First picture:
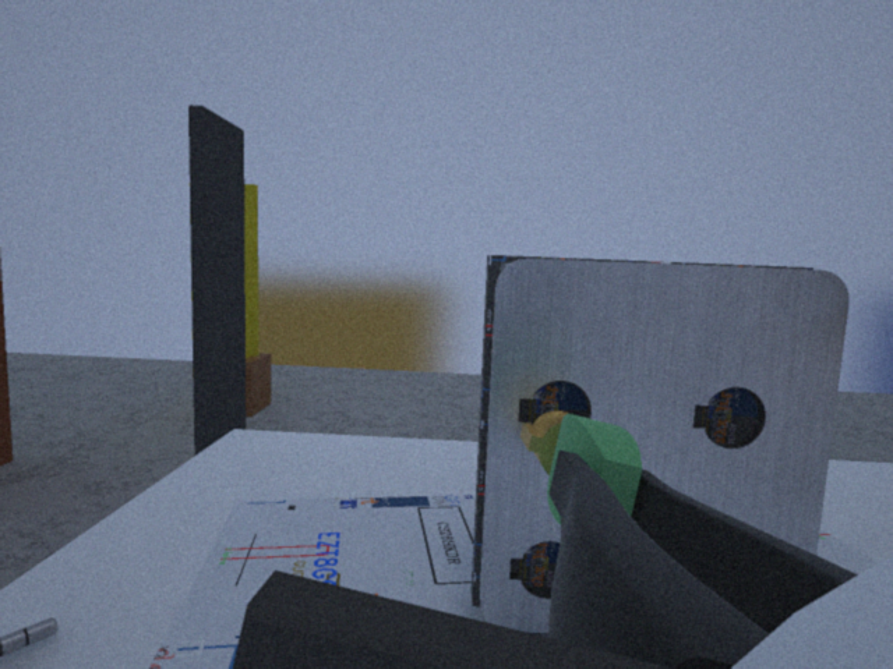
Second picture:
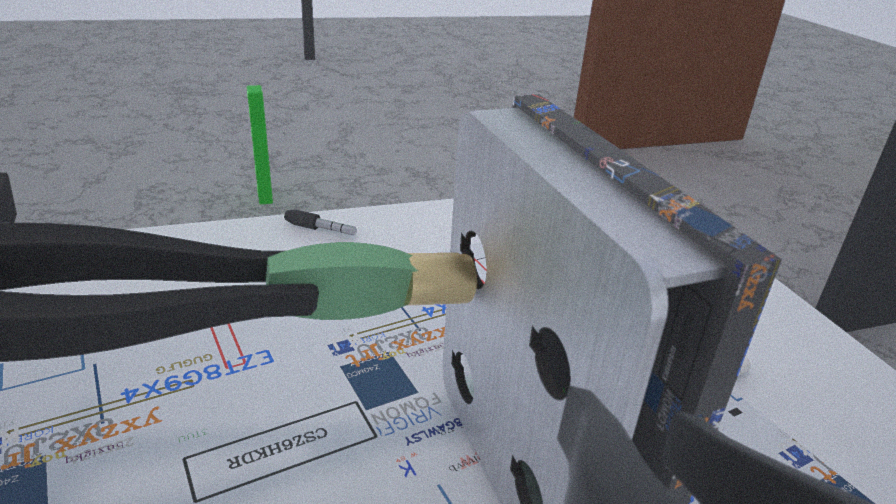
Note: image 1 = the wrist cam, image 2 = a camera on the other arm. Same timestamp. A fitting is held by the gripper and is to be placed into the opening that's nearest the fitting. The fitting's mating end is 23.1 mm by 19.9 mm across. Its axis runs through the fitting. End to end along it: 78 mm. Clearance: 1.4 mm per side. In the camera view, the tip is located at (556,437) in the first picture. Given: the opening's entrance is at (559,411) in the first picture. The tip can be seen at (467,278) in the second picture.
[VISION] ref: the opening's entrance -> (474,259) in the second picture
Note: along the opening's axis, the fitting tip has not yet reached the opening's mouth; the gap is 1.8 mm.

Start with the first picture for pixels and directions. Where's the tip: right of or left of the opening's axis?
left
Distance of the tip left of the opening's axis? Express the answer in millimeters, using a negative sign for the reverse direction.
1.3
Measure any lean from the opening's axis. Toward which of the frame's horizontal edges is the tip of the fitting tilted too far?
Toward the bottom edge
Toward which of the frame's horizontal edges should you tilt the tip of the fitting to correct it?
Toward the top edge
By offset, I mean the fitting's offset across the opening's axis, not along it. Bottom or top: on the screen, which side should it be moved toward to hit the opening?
top
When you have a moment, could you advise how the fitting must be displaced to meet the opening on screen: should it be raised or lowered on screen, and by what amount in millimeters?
Raised, 9.2 mm
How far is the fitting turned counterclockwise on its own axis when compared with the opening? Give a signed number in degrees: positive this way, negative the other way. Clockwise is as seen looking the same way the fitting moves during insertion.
-11
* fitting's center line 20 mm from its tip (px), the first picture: (566,448)
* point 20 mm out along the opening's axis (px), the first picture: (572,427)
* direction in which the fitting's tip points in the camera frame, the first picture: [0.03, 0.00, 1.00]
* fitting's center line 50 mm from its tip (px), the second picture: (344,281)
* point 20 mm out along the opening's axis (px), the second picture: (426,267)
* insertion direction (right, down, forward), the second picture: [0.94, -0.14, 0.33]
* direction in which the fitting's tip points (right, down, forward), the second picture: [0.93, -0.01, 0.36]
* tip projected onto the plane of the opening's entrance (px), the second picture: (471,278)
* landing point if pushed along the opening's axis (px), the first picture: (555,436)
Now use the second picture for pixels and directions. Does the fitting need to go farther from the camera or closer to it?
Closer to the camera, by 6.1 mm.
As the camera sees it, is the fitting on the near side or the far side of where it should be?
the far side
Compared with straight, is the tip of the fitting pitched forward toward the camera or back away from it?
The tip is pitched back away from the camera.
